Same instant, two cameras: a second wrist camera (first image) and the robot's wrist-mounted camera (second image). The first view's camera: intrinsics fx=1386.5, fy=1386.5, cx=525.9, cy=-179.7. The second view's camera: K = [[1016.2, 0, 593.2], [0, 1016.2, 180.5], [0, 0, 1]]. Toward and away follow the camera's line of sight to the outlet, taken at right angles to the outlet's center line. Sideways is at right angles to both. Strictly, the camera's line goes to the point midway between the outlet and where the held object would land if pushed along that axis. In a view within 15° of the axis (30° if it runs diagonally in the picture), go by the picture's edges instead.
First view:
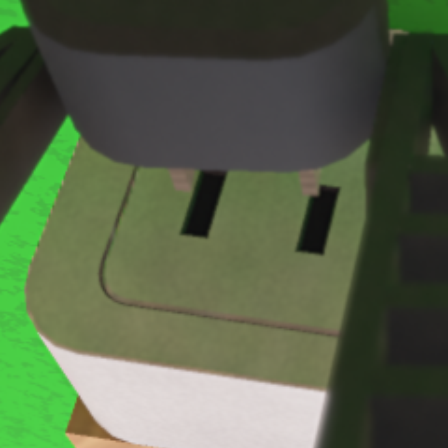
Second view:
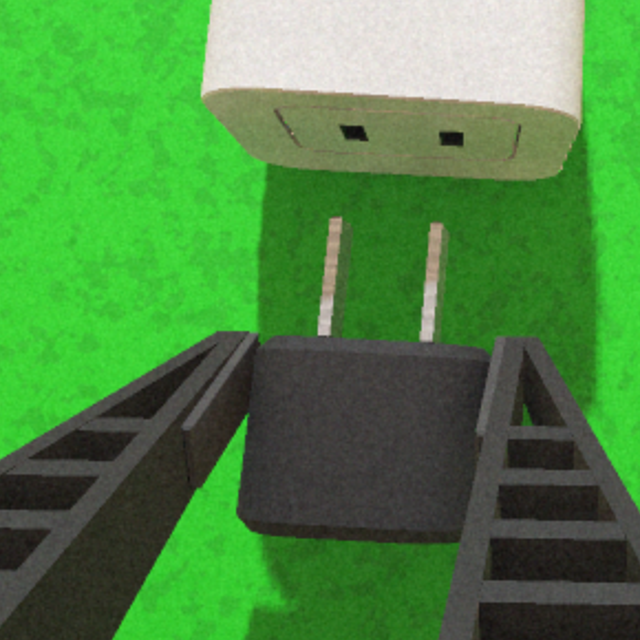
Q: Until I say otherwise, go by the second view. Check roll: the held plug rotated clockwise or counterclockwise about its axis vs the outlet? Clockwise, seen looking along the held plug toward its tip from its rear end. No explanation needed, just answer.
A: counterclockwise

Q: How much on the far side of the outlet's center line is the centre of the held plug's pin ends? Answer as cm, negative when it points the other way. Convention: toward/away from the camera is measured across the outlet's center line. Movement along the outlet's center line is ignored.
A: -0.05

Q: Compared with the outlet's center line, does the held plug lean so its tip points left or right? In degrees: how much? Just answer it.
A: right, 1 deg

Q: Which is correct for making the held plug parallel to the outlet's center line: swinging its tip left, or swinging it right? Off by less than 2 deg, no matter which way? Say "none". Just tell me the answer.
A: none

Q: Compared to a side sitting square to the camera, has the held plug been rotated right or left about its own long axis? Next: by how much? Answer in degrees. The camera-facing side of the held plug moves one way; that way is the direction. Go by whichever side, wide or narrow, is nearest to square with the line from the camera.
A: left, 12 deg

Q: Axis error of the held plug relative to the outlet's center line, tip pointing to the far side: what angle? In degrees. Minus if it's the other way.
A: 1
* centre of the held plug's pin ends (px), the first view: [251, 165]
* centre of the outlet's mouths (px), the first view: [261, 210]
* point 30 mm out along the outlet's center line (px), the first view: [220, 67]
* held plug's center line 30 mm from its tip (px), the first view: [213, 6]
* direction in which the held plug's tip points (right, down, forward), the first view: [-0.04, 0.64, 0.77]
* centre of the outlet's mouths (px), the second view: [403, 136]
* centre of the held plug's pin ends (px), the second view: [391, 222]
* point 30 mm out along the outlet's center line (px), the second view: [387, 366]
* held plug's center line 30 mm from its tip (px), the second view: [367, 463]
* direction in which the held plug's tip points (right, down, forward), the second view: [0.05, -0.97, 0.22]
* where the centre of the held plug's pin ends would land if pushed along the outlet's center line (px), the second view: [397, 134]
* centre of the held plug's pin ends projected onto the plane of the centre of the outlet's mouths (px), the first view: [265, 216]

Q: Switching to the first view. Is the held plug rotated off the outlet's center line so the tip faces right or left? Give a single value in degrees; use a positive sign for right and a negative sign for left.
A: -1
